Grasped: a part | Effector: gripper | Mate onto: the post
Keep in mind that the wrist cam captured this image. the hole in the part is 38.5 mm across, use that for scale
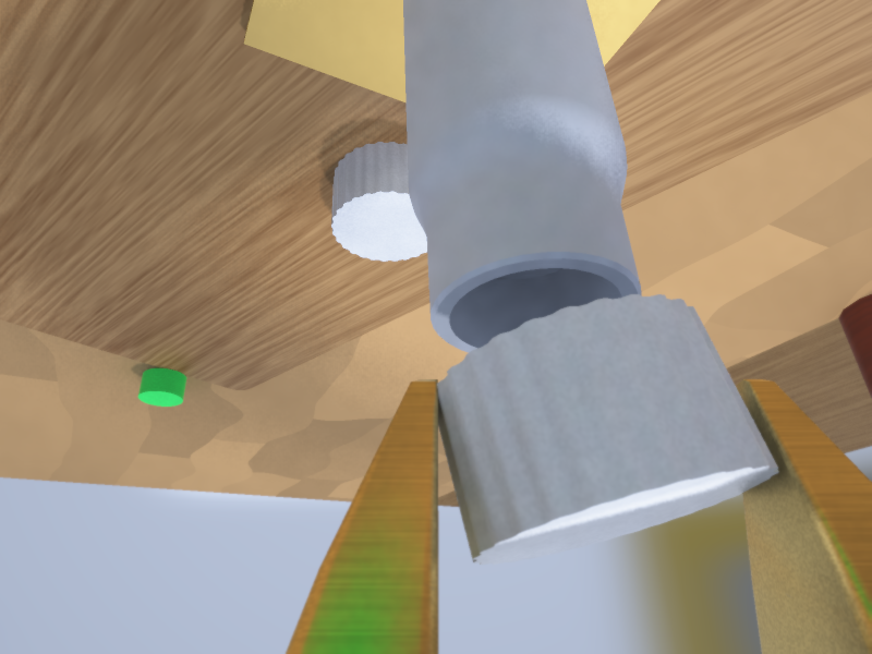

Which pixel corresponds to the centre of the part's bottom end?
(563, 370)

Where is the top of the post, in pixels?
(534, 316)

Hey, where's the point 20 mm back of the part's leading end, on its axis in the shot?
(609, 492)

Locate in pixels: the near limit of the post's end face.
(524, 261)

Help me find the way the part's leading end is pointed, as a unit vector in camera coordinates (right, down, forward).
[-0.24, -0.85, 0.47]

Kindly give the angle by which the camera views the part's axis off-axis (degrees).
70 deg

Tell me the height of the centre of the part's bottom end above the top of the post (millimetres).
13.3 mm

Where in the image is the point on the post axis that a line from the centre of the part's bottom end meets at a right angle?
(544, 384)

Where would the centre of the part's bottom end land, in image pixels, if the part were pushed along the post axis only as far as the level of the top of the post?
(551, 299)

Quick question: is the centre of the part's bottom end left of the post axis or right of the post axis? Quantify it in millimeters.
Right, 3.4 mm

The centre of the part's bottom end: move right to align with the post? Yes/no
No

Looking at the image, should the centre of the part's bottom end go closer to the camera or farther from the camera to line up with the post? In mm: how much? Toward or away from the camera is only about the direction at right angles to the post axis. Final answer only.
Farther, 4.9 mm

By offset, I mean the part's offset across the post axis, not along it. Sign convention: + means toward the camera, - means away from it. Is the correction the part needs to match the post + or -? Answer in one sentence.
The correction is -.

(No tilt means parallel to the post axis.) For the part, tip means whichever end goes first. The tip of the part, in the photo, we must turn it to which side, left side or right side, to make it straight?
right

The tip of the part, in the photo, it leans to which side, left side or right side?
left
